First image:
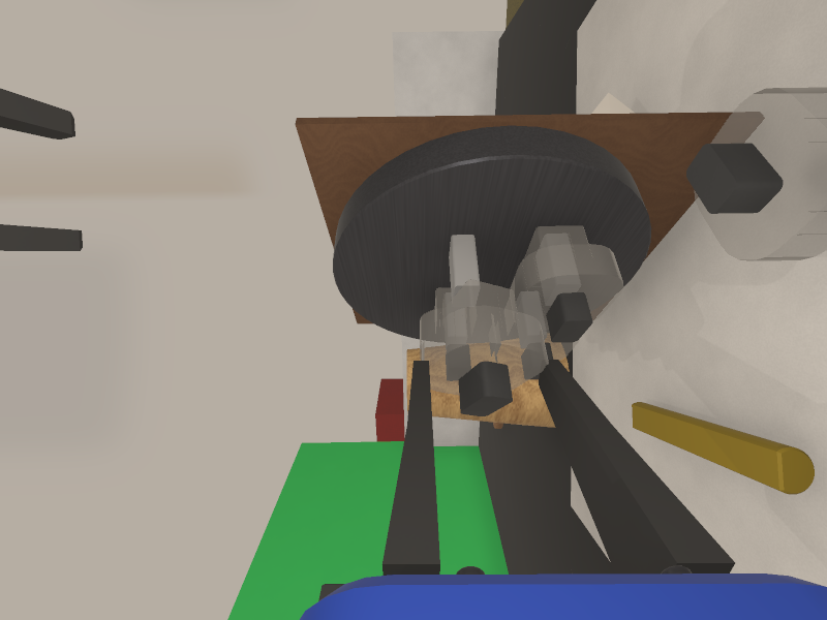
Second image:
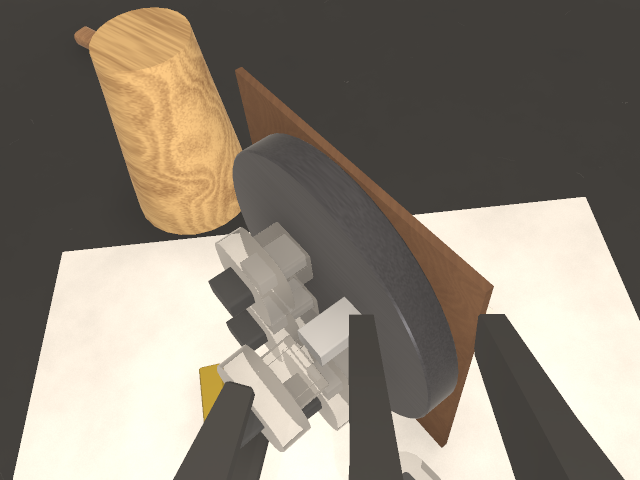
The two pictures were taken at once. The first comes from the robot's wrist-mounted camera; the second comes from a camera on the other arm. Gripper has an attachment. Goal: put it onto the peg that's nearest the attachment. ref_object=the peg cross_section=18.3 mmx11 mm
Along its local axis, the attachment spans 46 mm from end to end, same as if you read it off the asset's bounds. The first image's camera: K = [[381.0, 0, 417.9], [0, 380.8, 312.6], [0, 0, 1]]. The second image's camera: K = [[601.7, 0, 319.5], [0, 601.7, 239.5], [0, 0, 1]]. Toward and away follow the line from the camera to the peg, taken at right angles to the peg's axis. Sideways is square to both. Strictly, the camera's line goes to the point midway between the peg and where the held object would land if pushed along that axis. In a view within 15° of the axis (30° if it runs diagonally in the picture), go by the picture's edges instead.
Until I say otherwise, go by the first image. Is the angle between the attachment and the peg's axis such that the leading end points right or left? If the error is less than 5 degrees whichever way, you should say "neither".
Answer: neither
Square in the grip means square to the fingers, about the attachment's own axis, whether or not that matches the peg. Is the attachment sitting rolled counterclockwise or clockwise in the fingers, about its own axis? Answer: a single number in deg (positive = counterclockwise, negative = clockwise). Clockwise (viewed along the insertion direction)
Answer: -22
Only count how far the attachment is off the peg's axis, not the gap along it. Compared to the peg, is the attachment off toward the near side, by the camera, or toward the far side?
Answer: Toward the near side, 2.5 mm.
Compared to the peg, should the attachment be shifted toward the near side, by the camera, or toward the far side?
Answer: Toward the far side, 2.5 mm.
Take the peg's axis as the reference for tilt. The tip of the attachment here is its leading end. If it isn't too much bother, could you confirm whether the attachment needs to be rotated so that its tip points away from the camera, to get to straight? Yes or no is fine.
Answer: No
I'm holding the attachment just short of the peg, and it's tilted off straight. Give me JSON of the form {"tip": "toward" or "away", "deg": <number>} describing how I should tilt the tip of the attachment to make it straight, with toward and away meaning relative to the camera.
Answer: {"tip": "toward", "deg": 4}
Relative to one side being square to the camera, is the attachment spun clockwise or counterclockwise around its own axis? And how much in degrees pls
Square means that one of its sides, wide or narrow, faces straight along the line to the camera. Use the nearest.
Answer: Clockwise, 32 degrees
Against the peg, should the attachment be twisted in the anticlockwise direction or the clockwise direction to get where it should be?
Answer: anticlockwise
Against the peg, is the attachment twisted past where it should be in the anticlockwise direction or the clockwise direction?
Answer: clockwise
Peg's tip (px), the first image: (465, 296)
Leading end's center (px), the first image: (475, 303)
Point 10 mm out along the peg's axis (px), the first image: (467, 316)
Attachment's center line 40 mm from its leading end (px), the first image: (483, 390)
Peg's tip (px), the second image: (309, 348)
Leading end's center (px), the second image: (305, 362)
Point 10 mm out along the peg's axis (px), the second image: (292, 360)
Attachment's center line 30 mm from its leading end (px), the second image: (254, 404)
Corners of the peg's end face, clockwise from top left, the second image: (296, 329), (320, 357), (322, 367), (299, 339)
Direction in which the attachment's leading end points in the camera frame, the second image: [0.75, -0.56, 0.35]
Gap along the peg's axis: 0.50 cm
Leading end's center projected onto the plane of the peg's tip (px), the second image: (314, 356)
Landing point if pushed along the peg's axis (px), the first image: (474, 293)
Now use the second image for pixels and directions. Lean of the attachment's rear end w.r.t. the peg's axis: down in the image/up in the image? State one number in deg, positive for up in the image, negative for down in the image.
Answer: -3
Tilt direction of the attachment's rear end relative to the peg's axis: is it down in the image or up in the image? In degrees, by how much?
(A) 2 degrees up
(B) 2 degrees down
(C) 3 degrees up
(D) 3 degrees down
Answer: D
